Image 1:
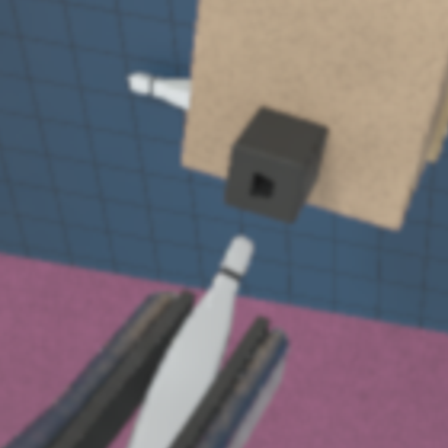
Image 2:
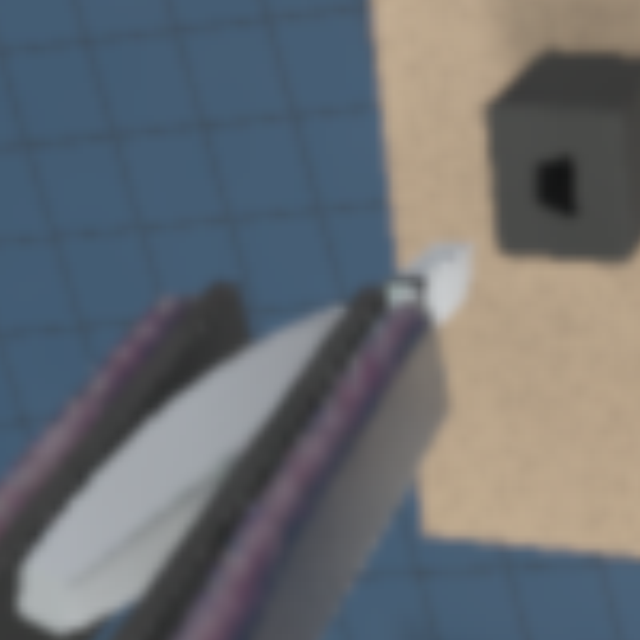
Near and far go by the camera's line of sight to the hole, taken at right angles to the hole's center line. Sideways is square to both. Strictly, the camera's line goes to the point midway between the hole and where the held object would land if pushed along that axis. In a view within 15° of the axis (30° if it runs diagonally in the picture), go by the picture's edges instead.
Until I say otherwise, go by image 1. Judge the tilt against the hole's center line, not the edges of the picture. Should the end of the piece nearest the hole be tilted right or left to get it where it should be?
right
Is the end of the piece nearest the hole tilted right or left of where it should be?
left
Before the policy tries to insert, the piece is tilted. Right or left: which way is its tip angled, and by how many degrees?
Left, 8 degrees
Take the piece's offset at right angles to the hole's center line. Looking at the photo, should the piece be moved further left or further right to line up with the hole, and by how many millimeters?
Further left, 2.1 mm
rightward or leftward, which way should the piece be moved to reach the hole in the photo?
leftward
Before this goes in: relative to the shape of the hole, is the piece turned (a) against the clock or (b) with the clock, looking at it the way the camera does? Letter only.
b
